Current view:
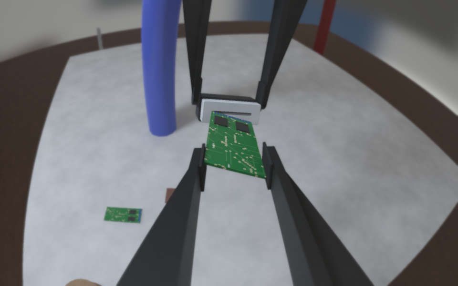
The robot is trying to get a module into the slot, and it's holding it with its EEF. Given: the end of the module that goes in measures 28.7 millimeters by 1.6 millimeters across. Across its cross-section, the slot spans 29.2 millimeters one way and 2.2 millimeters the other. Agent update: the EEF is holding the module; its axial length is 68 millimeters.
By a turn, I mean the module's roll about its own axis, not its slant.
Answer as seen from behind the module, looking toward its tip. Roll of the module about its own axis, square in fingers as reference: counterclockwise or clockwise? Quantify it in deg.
clockwise, 18 deg
